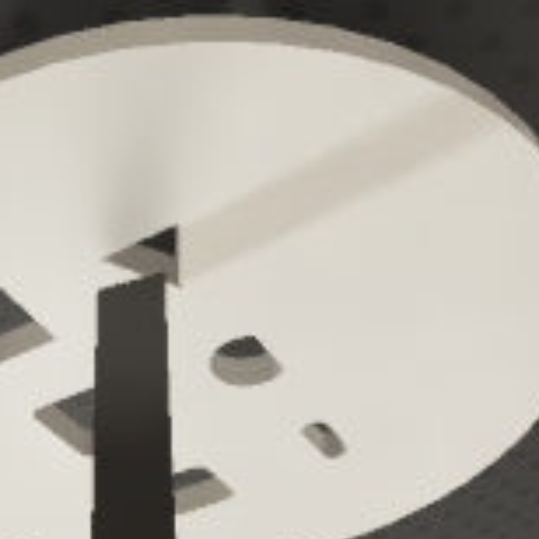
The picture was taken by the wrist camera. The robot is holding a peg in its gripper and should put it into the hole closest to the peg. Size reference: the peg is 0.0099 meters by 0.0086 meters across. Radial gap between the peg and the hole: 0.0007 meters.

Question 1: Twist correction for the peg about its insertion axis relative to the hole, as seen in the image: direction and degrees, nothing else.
counterclockwise 10.5°

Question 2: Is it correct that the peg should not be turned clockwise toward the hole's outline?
Yes

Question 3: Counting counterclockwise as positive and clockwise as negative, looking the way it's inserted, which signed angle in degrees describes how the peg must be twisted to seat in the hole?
10.5°

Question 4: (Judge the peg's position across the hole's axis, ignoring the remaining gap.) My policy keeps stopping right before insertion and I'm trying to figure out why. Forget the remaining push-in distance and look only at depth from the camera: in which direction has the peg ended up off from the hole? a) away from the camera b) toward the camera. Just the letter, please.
a

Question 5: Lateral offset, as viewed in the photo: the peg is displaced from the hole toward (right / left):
Left
